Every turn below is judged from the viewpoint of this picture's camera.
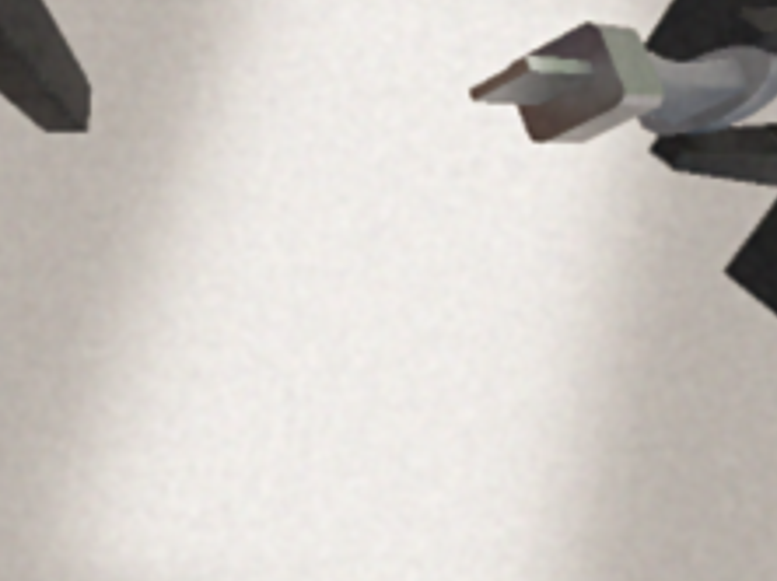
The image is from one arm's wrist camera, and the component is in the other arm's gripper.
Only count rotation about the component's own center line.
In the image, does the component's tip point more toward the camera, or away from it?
toward
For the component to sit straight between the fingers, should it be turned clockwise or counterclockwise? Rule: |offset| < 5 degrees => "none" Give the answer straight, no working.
counterclockwise
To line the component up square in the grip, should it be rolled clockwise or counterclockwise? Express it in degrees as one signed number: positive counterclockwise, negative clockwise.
+30
